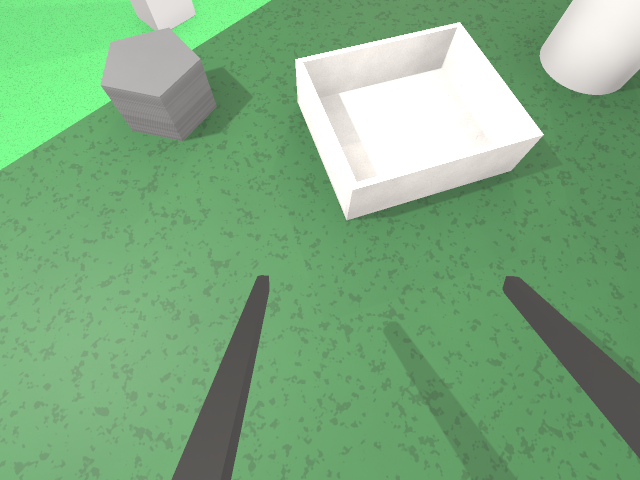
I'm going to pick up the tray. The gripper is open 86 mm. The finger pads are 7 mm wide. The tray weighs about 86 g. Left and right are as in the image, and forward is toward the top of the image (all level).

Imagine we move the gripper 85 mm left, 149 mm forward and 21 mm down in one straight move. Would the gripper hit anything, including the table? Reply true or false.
false

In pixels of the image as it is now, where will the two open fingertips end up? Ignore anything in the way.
(143, 46) and (290, 48)
